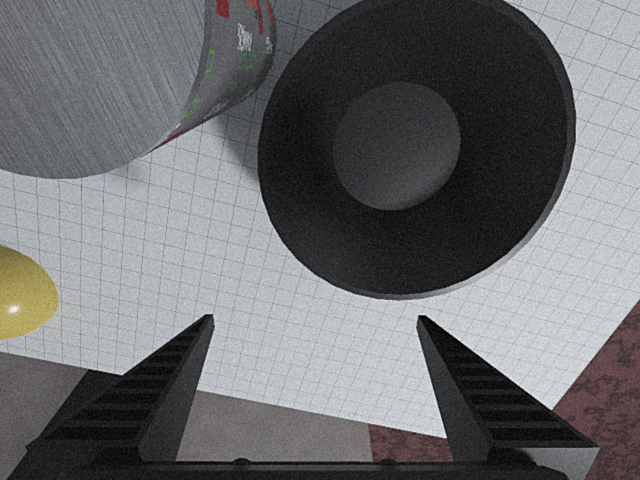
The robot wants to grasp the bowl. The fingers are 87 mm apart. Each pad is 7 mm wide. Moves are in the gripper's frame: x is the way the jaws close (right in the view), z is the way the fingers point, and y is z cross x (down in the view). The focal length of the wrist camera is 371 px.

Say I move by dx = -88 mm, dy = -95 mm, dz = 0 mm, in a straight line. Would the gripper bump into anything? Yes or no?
Yes
